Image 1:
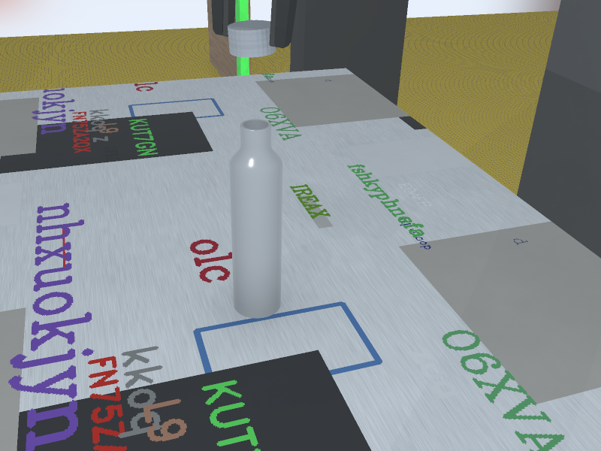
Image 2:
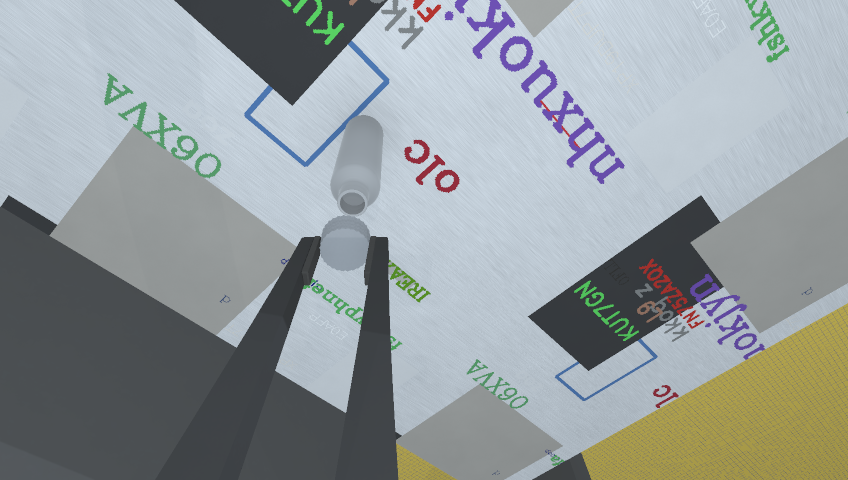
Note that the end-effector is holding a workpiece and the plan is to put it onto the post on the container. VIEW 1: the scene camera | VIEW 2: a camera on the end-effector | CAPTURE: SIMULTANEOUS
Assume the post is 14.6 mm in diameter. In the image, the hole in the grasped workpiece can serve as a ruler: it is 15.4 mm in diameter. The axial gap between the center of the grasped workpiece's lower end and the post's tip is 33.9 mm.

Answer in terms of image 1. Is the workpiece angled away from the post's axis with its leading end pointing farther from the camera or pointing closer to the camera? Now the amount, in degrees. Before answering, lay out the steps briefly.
Leading end at x=252, y=51
10 mm back along its center line: x=251, y=27
If it were straight, that would be at x=252, y=27
The difference has a component of 0.1 px farther from the camera
At about 0.55 px/mm, that's 0.1 / 0.55 = 0.2 mm
Its back end leans asin(0.2 / 10) = 1° that way, so its leading end points closer to the camera
Answer: 1° closer
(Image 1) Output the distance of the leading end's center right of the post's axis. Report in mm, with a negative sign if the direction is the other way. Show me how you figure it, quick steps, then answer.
Leading end at x=252, y=51, post at x=255, y=124
Gap along the axis ≈ 33.9 mm
Pushed straight on, it lands at x=253, y=125
Its miss has a component of 2.0 px left
Scale that way ≈ 2.18 px/mm
Offset = 2.0 / 2.18 = 0.9 mm
Answer: -0.9
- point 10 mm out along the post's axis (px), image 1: x=255, y=103
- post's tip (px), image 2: x=352, y=203
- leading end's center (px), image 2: x=346, y=236
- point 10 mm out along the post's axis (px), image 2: x=350, y=213
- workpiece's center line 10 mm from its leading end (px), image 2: x=345, y=248
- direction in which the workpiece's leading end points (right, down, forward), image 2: [-0.11, -0.50, 0.86]
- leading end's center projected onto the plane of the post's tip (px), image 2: x=352, y=200
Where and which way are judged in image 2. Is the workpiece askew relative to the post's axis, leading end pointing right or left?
left
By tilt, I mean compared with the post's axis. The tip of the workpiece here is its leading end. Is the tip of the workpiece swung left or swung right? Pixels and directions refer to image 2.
It's swung left.
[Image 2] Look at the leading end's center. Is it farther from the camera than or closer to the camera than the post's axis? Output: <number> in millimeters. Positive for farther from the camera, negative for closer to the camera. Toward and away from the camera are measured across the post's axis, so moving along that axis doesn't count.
-1.8
